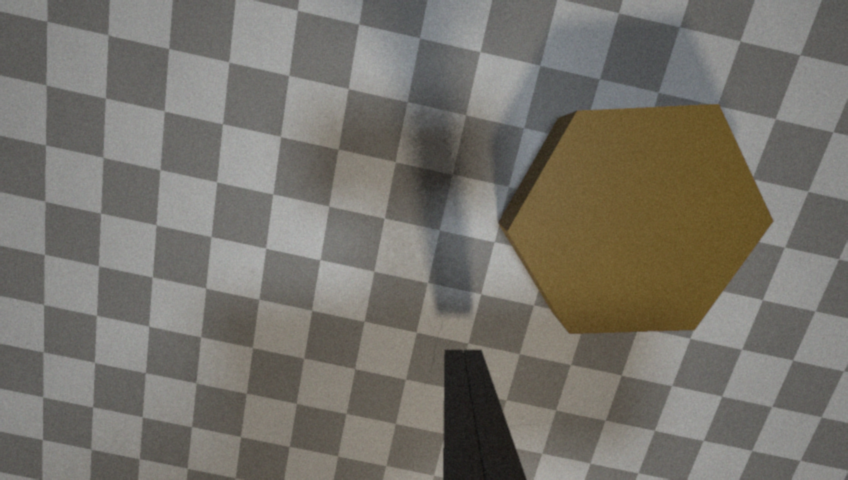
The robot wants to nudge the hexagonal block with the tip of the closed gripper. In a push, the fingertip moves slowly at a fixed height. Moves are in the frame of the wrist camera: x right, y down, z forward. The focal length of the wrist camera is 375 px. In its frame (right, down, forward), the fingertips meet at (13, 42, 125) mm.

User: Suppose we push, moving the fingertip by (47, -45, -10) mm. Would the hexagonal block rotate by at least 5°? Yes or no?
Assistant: No

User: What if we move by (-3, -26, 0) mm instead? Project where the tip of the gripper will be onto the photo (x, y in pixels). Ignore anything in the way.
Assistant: (453, 287)
